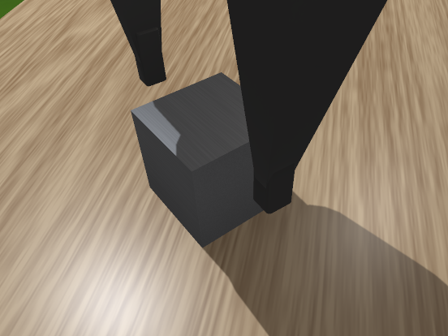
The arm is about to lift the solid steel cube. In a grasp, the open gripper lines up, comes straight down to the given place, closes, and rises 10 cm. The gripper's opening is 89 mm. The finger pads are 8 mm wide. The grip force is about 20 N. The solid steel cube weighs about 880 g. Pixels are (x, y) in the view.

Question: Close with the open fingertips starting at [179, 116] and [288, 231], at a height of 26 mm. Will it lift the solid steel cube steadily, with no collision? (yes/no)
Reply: yes
